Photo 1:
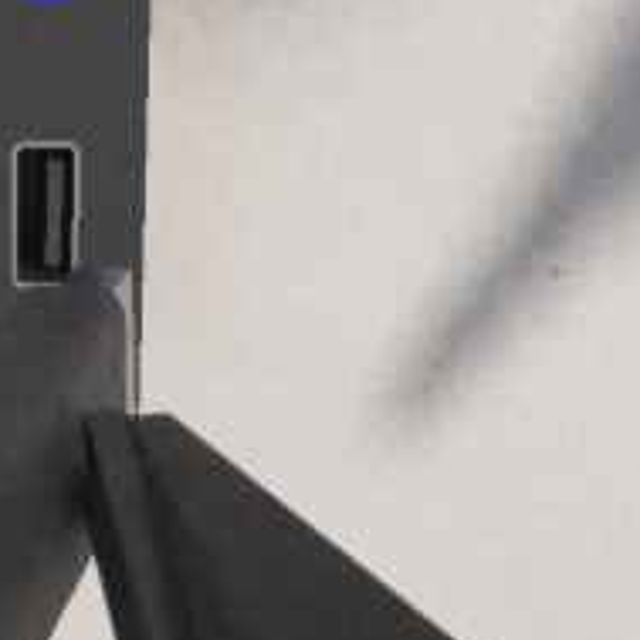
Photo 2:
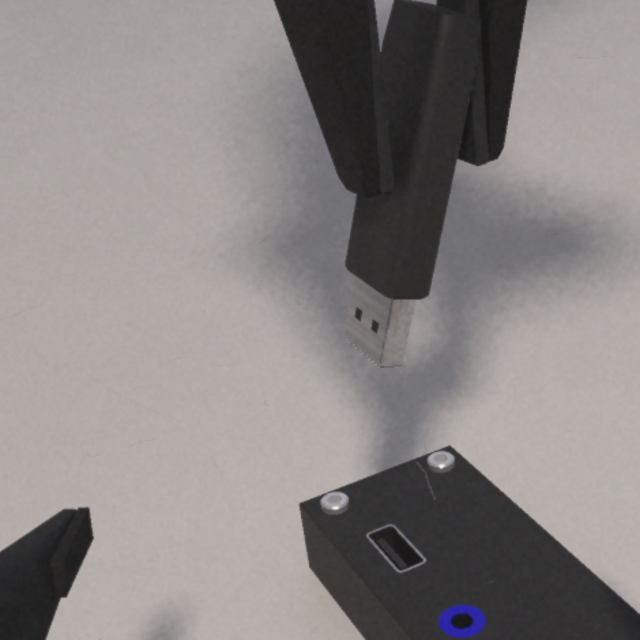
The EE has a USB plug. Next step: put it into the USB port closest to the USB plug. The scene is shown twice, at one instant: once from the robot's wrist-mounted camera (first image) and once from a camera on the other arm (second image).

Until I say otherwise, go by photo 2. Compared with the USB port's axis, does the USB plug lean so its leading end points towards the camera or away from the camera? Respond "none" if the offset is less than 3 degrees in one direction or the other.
towards

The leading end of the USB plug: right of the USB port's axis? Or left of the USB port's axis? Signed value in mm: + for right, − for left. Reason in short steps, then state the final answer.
Leading end at [372, 352], USB port at [395, 547]
Gap along the axis ≈ 41.8 mm
Pushed straight in, it lands at [393, 550]
Its miss has a component of 2.1 px left
Scale that way ≈ 5.43 px/mm
Offset = 2.1 / 5.43 = 0.4 mm
Answer: -0.4

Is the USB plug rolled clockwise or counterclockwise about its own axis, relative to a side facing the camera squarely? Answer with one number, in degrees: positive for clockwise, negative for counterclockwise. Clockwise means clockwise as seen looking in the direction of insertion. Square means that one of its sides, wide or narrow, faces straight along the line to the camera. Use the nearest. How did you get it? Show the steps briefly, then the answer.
Across its leading end, its midline runs from [360, 353] to [384, 351]
Square to the camera, that would run from [358, 349] to [386, 355]
So it's rolled about 34° counterclockwise
Answer: -34

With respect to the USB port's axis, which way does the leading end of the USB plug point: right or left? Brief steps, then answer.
Leading end at [372, 352]
50 mm back along its center line: [432, 31]
If it were straight, that would be at [338, 35]
The difference has a component of 96.1 px right
At about 7.12 px/mm, that's 96.1 / 7.12 = 13.5 mm
Its rear end leans asin(13.5 / 50) = 16° that way, so its leading end points left
Answer: left
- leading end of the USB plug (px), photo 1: [103, 346]
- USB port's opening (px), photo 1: [45, 215]
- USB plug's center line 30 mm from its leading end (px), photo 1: [11, 484]
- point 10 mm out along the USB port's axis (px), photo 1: [55, 243]
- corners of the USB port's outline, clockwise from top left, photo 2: [367, 535], [391, 525], [424, 561], [399, 571]
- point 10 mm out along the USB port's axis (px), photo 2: [391, 504]
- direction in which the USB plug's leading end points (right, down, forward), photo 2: [-0.18, 0.89, 0.43]
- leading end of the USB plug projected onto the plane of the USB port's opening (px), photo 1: [52, 210]
